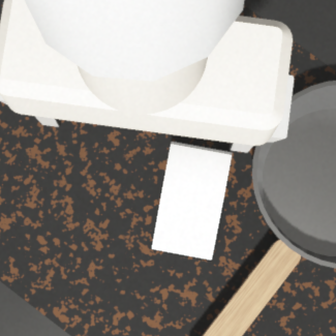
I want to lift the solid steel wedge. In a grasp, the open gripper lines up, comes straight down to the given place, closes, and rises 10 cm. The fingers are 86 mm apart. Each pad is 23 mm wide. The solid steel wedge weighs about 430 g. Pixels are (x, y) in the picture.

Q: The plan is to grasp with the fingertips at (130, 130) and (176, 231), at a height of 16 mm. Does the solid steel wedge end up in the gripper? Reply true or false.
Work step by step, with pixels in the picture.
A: Way in: clear.
The fingers overlap it by 3 mm from their tips.
They meet a corner or a slope.
That's too steep for friction to hold.
Answer: false
